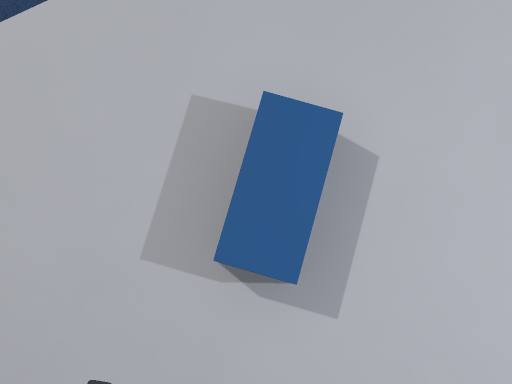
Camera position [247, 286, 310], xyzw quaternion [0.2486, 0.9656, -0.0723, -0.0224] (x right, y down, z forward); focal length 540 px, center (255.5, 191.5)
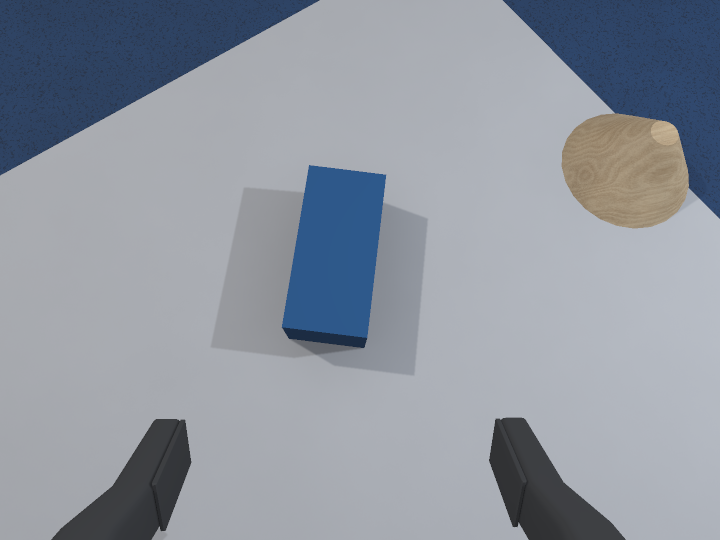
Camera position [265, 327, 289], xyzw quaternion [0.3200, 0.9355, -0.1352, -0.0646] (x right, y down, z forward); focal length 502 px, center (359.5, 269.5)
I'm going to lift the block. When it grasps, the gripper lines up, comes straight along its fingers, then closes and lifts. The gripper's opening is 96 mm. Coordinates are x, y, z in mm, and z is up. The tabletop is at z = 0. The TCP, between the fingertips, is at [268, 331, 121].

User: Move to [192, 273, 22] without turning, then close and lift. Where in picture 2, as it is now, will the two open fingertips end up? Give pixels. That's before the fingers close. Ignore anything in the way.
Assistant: [301, 260] and [472, 262]

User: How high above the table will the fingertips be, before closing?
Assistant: 22 mm

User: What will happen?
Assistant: A finger hits the block on the way in.

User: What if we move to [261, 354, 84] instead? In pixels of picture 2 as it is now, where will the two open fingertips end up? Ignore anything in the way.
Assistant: [267, 475] and [519, 473]

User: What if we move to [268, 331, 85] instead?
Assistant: [216, 438] and [465, 436]

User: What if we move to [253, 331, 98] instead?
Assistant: [243, 411] and [504, 410]
